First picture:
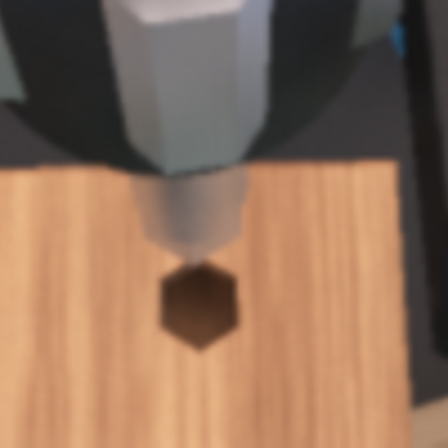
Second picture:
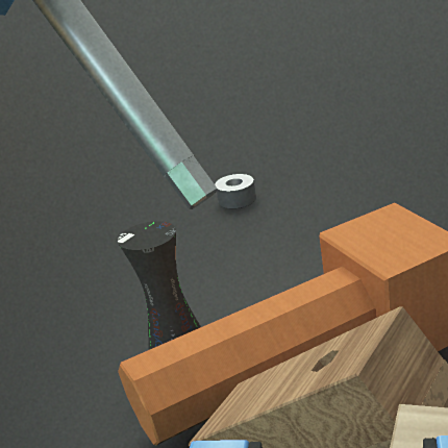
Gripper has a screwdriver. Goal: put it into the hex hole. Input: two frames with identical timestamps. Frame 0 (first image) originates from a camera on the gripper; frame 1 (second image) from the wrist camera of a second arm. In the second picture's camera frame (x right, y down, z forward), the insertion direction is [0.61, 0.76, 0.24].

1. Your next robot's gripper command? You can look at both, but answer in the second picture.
Swing the screwdriver's tail end 3.2 deg left and 3.4 deg to the near side, pivoting on its tip. Shift the screwdriver 2.4 mm left and 2.2 mm to the near side. Then guide it straight in.
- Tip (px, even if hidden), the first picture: (192, 208)
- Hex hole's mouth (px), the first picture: (199, 302)
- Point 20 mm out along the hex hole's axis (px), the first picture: (196, 285)
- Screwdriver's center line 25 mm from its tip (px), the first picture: (185, 135)
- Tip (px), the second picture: (204, 200)
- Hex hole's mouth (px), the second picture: (324, 360)
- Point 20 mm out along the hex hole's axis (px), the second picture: (276, 302)
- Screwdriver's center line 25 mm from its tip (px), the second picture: (140, 113)
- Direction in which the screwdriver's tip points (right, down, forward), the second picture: [0.57, 0.80, 0.18]
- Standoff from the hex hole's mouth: 50.5 mm
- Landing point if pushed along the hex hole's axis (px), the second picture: (330, 353)
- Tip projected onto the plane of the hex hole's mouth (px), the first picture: (199, 268)

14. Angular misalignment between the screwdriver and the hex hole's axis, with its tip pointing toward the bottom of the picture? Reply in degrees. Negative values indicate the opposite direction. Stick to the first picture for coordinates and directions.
4.7

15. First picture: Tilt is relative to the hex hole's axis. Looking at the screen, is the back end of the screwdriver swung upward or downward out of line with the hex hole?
upward
